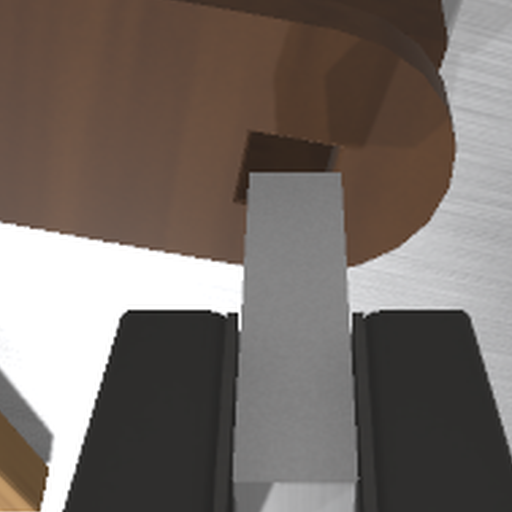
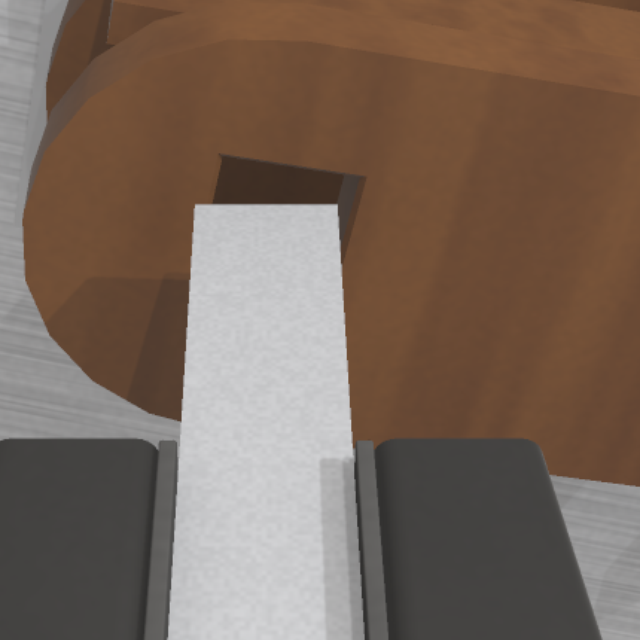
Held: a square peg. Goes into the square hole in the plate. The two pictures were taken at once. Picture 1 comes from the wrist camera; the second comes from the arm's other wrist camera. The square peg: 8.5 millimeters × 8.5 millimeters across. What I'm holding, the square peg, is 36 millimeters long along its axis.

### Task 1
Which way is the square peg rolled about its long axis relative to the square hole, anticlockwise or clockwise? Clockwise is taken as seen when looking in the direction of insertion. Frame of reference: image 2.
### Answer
anticlockwise

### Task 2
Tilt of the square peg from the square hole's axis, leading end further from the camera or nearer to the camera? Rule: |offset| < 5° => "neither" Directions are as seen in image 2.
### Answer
neither

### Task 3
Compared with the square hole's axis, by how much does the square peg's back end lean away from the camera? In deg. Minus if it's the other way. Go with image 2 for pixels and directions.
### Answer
2

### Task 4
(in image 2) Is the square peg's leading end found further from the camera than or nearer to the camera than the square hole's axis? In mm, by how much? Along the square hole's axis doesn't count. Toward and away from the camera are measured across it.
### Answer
0.5 mm nearer
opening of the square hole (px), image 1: (287, 175)
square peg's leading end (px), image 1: (295, 206)
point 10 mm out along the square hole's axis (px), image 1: (283, 244)
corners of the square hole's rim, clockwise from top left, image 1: (251, 132), (341, 148), (321, 215), (236, 200)
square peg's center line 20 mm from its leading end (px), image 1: (295, 358)
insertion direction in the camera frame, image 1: [0.03, -0.60, 0.80]
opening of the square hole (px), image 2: (277, 227)
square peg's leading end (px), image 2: (266, 259)
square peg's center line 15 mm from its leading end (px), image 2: (266, 430)
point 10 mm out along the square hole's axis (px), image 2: (284, 322)
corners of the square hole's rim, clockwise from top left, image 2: (222, 158), (360, 180), (330, 291), (197, 272)
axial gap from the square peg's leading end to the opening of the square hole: 4.2 mm
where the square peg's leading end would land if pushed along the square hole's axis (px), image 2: (264, 221)
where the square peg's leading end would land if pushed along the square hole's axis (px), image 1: (296, 179)
